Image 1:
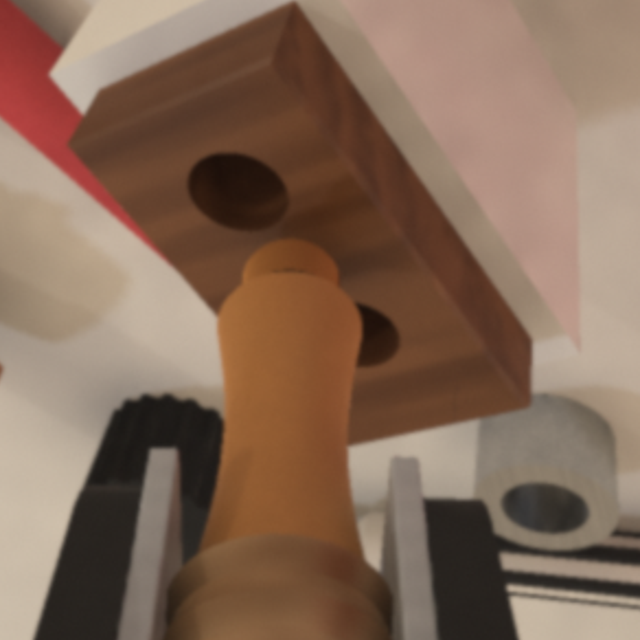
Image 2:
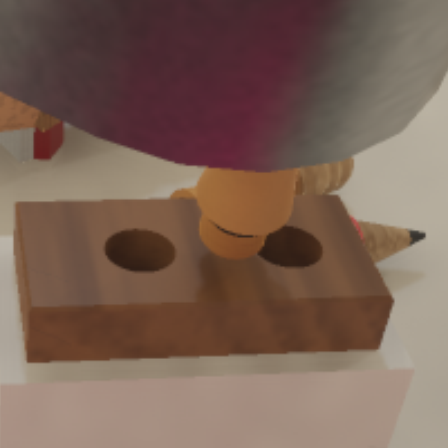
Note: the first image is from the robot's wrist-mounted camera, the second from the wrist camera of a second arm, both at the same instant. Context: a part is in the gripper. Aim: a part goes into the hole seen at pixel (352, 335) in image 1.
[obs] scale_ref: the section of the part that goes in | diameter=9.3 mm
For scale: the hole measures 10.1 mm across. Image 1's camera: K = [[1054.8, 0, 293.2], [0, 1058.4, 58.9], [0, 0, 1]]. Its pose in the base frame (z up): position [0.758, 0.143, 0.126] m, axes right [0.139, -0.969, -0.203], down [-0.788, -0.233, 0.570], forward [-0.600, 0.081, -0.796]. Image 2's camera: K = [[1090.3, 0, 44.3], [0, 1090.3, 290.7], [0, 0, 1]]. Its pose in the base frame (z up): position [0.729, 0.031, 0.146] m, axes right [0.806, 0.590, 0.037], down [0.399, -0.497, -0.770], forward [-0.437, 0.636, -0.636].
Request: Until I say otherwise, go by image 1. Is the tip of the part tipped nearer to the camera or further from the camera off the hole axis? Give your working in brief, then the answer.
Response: If it were straight, the part would be seen about 48° from end-on
It's seen about 38° from end-on
Its back end leans 48 - 38 = 10° nearer to the camera, so its tip points further from the camera
Final answer: further
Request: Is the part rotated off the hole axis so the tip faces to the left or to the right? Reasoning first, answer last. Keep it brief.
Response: Tip at [291, 276]
30 mm back along its center line: [282, 543]
If it were straight, that would be at [207, 575]
The difference has a component of 65.6 px to the right
At about 13.86 px/mm, that's 65.6 / 13.86 = 4.7 mm
Its back end leans asin(4.7 / 30) = 9° that way, so its tip points to the left
Final answer: left
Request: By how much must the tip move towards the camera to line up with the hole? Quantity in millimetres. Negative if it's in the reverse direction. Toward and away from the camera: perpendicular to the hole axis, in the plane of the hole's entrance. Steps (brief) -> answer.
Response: Image 1: tip at [291, 276], hole at [352, 335]
Image 2: tip at [230, 234], hole at [140, 250]
Let g be the gap along the axis, d the offset away from image 1's camera, and s the offset to the right in image 1
s ≈ -7.3 mm
In image 1 it looks -4.1 mm out along the axis: 0.77 g + 0.64 d + 0.03 s = -4.1
In image 2 it looks 12.2 mm across the axis (right is positive): -0.88 d - 0.47 s = 12.2
Solving: g = 3.2 mm, d = -10.0 mm
Final answer: -10.0
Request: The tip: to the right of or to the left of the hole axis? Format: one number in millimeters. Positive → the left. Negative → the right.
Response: +7.3
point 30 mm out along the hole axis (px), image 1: [293, 622]
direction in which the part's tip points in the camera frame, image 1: [0.02, -0.45, 0.90]
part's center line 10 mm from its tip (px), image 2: [248, 185]
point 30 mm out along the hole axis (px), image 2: [162, 56]
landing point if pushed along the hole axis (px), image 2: [227, 252]
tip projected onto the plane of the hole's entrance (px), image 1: [297, 252]
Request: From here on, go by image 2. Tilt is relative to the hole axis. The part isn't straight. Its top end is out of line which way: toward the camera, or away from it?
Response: toward
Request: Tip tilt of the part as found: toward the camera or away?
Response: As found, the tip is tilted 13° away from the camera.
